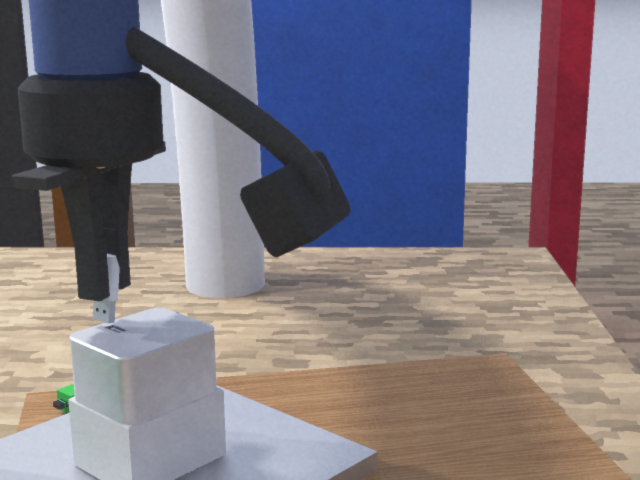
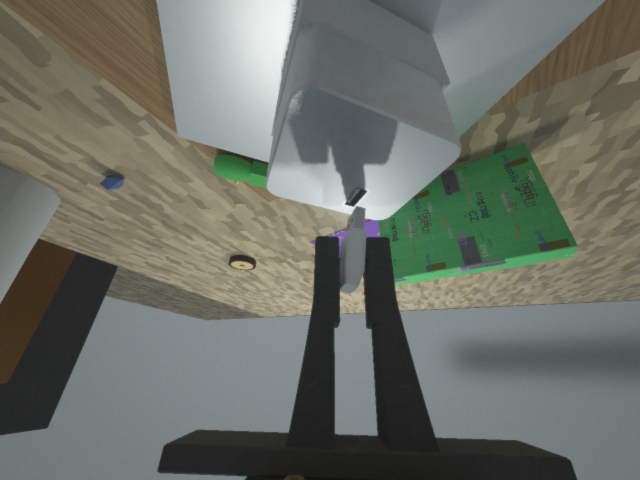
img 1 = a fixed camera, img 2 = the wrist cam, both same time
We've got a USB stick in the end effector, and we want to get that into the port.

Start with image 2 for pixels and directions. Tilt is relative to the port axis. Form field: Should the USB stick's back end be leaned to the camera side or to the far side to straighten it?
The back end should be leaned 4° to the far side.

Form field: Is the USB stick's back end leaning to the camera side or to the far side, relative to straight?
The back end leans 4° to the camera side.

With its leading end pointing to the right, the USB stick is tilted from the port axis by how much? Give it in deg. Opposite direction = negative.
7

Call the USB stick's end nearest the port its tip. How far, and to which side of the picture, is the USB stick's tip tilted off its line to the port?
7° to the right

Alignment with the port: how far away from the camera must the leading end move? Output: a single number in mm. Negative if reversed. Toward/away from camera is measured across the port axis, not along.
-6.6

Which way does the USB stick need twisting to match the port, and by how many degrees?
Clockwise, 9°

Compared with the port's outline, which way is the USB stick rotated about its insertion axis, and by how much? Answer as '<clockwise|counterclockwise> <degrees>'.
counterclockwise 9

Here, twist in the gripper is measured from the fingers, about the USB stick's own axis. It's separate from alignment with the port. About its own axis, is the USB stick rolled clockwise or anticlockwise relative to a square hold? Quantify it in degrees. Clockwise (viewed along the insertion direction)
13 deg clockwise
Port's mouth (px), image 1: [115, 329]
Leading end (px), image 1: [103, 320]
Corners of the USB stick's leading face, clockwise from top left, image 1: [92, 319], [98, 317], [114, 322], [108, 323]
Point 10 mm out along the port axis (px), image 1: [114, 310]
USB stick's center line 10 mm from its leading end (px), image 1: [104, 302]
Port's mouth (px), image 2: [355, 198]
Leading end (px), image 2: [356, 214]
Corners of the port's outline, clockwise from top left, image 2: [357, 187], [368, 190], [353, 207], [343, 204]
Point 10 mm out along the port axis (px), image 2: [356, 217]
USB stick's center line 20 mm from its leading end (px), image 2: [352, 253]
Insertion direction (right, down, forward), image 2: [0.03, -0.88, 0.47]
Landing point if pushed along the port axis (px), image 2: [356, 206]
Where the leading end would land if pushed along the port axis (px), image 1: [104, 328]

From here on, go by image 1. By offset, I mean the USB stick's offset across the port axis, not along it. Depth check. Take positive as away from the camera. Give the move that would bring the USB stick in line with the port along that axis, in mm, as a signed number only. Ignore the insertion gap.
-2.8

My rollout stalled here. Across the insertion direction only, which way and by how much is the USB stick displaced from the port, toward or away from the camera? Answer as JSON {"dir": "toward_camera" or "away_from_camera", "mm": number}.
{"dir": "away_from_camera", "mm": 2.8}

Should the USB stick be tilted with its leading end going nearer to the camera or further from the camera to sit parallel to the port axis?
Further

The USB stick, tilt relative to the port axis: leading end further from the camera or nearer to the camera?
Nearer
